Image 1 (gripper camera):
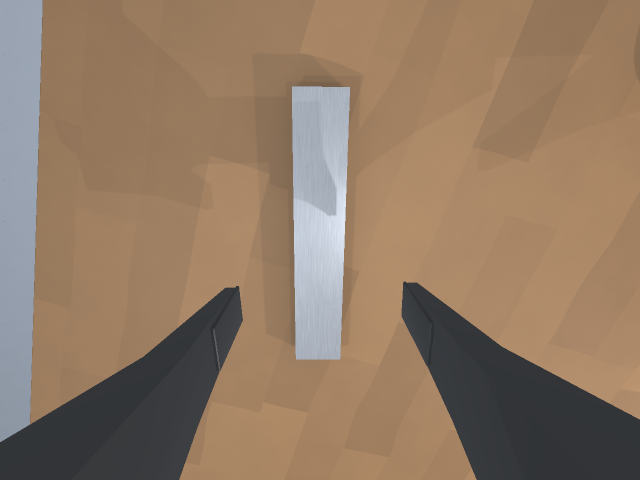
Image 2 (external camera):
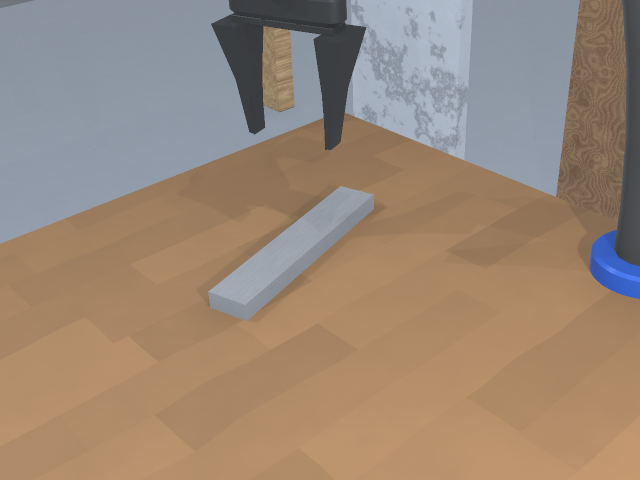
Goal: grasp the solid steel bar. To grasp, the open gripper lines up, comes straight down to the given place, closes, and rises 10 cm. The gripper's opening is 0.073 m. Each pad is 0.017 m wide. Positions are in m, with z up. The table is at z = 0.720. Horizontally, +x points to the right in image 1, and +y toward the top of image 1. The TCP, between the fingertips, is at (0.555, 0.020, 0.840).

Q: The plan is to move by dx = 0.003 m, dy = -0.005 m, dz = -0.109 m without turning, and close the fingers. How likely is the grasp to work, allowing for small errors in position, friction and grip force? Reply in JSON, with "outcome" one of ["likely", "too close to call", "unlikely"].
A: {"outcome": "likely"}

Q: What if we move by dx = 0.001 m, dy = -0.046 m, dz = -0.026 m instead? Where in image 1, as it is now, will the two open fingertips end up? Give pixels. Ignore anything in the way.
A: (260, 351) and (385, 348)

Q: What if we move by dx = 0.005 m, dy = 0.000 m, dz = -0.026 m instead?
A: (262, 280) and (398, 276)
